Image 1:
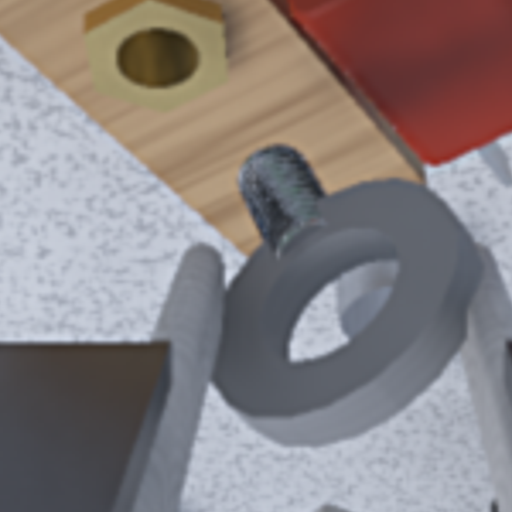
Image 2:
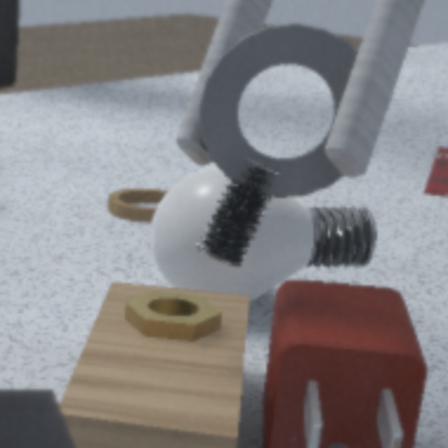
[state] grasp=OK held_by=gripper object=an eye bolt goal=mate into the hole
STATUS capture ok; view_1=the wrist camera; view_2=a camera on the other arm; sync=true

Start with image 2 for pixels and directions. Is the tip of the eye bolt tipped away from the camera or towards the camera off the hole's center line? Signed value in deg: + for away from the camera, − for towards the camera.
-10

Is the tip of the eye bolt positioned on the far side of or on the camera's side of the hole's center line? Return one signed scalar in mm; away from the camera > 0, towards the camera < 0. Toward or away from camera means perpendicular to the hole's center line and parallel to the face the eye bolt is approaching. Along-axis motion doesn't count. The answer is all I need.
-13.0

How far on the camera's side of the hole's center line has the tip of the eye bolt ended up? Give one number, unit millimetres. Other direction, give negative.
13.0

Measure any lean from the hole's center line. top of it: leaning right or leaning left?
right

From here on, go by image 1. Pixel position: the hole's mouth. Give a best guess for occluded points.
(157, 59)

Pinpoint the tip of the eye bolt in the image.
(273, 176)

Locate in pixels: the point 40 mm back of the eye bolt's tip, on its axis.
(366, 355)

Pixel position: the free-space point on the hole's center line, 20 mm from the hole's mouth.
(162, 172)

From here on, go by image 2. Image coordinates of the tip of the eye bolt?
(218, 257)

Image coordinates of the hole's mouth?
(173, 307)

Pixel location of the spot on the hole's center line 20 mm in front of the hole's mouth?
(181, 218)

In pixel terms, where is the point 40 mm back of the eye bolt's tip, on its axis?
(307, 66)

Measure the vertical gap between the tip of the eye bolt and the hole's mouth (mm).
16.2 mm

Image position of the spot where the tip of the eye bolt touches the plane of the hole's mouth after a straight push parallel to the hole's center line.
(210, 332)

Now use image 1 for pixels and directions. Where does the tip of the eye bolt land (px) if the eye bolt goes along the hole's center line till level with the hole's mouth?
(264, 87)

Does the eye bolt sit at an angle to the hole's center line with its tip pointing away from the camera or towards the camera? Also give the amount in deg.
Away, 19°

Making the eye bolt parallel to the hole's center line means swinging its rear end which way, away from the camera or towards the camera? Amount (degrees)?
Away, 19°
